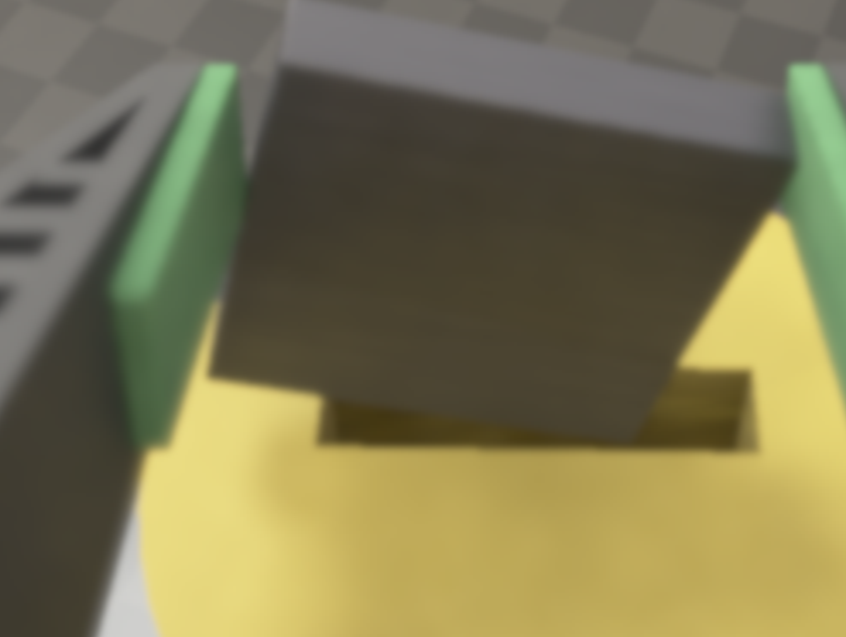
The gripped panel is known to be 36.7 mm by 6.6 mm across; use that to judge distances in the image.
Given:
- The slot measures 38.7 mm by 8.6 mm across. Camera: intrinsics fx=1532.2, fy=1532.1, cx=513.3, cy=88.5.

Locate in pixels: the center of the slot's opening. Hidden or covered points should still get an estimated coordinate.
[538, 406]
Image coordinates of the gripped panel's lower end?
[424, 380]
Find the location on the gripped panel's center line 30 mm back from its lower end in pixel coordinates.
[519, 151]
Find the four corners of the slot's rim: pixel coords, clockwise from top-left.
[324, 362], [752, 368], [761, 453], [314, 447]
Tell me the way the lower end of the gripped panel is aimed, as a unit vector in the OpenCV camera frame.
[-0.27, 0.68, 0.68]
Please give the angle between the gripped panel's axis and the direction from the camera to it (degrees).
36°
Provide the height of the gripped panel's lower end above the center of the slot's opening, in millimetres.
5.2 mm
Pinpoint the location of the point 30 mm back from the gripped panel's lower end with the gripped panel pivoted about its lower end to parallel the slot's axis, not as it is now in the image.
[405, 155]
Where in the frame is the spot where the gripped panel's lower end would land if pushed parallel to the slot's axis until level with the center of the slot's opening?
[426, 412]
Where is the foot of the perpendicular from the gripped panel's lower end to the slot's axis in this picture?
[538, 375]
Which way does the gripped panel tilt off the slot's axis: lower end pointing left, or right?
left
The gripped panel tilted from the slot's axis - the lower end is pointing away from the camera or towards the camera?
towards
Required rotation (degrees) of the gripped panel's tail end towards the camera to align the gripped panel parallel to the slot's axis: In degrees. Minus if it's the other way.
2
